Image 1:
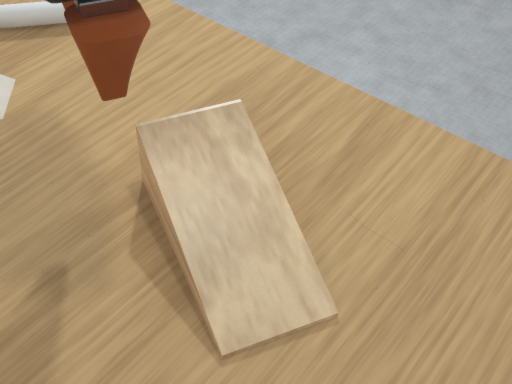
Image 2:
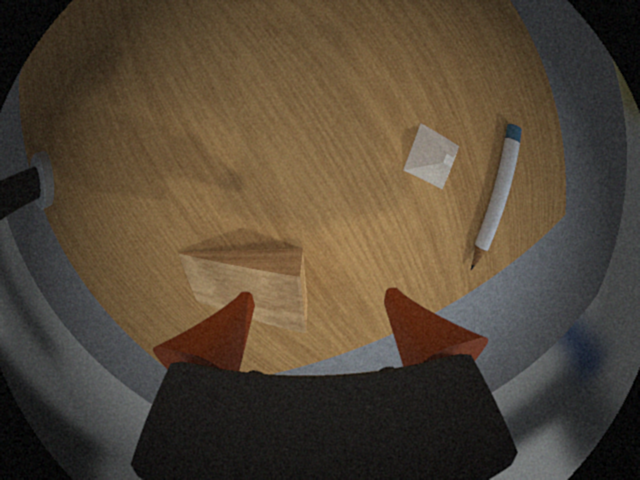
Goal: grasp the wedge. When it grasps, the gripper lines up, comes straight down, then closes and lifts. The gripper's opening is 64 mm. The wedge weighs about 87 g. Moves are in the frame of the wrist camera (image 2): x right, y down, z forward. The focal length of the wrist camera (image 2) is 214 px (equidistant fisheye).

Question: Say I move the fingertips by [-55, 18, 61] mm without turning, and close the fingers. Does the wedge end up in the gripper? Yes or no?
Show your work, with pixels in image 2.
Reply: Open fingertips: [215, 296] and [290, 298]
Their height above the table: 28 mm
Way in: a finger hits the wedge at [294, 303].
Answer: No

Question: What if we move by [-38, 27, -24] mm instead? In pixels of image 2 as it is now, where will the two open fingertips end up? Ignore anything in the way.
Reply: [171, 357] and [304, 374]

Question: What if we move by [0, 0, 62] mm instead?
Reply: [277, 277] and [361, 275]
